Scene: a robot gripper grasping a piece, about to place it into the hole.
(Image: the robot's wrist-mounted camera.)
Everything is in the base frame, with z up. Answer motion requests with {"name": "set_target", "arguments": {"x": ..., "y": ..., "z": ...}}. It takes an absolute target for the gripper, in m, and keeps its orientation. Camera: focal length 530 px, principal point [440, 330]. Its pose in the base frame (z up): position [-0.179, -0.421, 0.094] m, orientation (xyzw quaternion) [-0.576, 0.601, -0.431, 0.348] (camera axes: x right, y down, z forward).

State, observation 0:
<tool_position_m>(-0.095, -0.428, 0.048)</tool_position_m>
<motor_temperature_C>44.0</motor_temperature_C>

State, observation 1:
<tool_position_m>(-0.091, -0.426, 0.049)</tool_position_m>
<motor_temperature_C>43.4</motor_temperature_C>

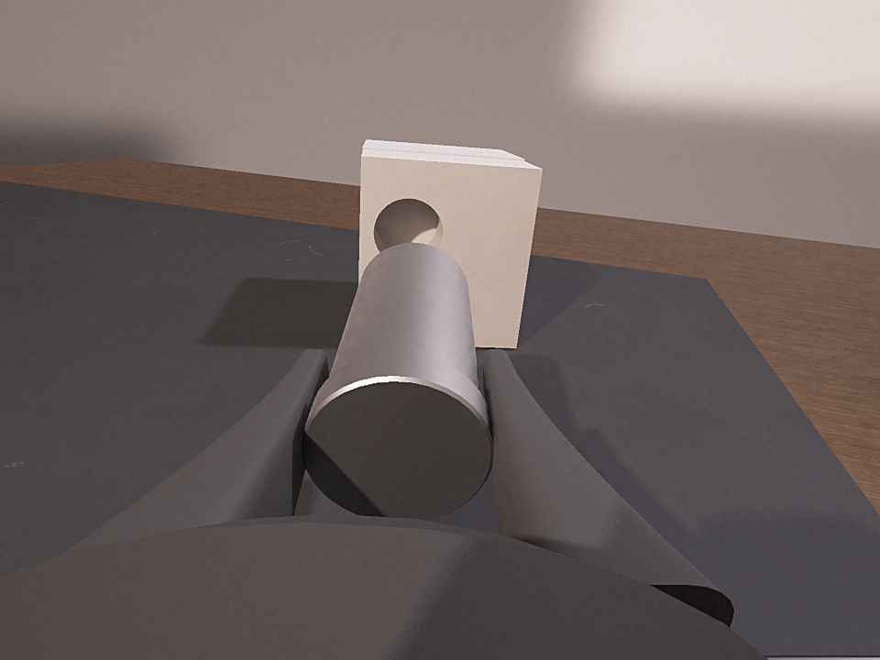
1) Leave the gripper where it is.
{"name": "set_target", "arguments": {"x": -0.091, "y": -0.426, "z": 0.049}}
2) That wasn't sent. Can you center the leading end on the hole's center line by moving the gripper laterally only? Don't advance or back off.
{"name": "set_target", "arguments": {"x": -0.091, "y": -0.428, "z": 0.046}}
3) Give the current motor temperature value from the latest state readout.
43.4 C
